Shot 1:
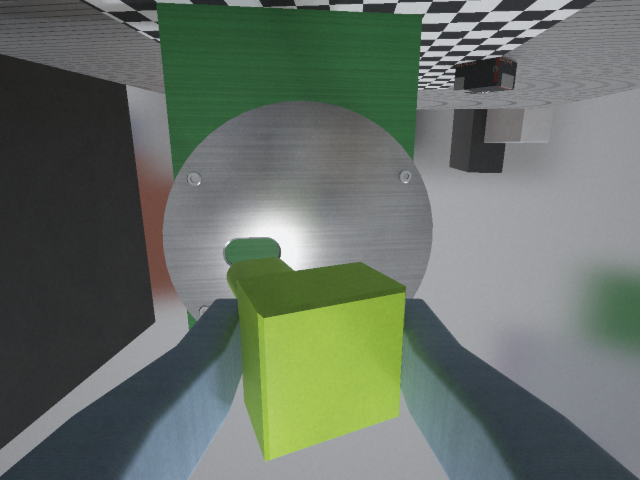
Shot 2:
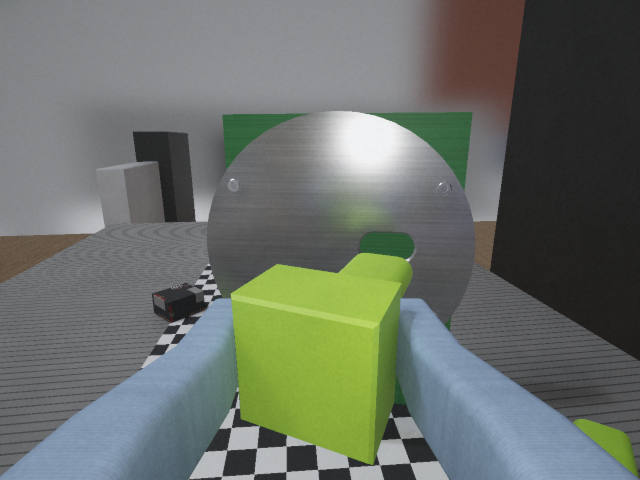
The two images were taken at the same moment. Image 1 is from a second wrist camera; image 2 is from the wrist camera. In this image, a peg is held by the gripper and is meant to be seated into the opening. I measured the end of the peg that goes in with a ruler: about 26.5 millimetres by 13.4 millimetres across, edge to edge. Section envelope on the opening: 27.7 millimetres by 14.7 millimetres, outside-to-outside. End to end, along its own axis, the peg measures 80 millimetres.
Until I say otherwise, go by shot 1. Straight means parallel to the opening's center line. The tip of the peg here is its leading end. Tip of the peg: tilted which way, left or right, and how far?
15° to the left

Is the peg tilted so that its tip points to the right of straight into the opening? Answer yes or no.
no

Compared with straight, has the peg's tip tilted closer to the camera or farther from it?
Farther from the camera.

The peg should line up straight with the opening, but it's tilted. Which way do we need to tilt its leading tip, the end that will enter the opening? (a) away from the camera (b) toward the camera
b

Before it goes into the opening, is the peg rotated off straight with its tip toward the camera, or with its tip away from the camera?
It's rotated with its tip away from the camera.

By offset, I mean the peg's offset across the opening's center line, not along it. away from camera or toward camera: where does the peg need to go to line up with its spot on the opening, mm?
away from camera, 0.8 mm

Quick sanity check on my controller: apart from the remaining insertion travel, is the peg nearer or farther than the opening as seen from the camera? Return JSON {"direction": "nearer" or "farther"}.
{"direction": "nearer"}

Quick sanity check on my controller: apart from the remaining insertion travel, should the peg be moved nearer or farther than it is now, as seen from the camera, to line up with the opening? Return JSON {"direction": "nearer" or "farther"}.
{"direction": "farther"}

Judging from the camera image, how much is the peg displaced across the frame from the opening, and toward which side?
3.5 mm toward the right
